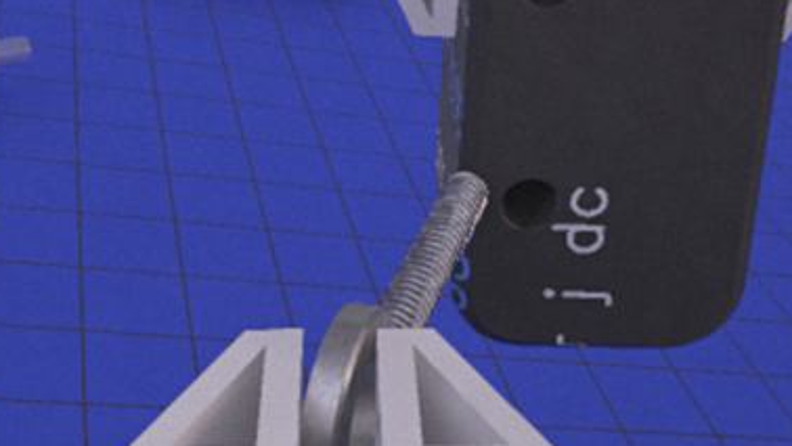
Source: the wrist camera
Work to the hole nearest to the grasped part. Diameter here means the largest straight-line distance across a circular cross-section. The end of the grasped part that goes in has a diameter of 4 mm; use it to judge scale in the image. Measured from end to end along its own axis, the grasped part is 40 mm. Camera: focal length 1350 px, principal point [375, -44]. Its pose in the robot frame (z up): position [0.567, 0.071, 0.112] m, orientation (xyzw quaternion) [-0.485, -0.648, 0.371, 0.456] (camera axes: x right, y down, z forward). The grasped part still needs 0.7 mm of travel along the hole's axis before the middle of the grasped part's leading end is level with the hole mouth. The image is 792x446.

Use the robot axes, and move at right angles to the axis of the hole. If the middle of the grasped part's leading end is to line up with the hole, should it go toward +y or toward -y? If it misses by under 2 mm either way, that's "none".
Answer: +y
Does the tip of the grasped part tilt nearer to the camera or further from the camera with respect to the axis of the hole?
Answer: Further
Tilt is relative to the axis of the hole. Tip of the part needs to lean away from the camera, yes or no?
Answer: No
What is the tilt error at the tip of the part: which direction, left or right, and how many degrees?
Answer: Right, 18°
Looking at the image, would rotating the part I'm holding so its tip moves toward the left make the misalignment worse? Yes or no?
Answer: No
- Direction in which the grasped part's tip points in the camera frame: [0.30, -0.30, 0.91]
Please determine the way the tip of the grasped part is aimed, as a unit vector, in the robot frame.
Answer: [-0.98, 0.18, 0.06]
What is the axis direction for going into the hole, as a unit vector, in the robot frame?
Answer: [-0.99, -0.15, 0.01]
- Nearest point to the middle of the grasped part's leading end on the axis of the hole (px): [530, 209]
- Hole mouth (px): [529, 205]
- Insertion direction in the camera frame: [-0.02, -0.33, 0.94]
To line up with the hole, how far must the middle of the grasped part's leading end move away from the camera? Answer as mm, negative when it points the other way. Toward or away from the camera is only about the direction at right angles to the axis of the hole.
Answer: 3.1
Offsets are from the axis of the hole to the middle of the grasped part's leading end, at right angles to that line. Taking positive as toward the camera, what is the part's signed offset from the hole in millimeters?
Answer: +3.1 mm
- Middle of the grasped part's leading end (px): [467, 190]
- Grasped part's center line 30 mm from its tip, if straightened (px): [506, 409]
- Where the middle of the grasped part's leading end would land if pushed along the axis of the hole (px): [466, 187]
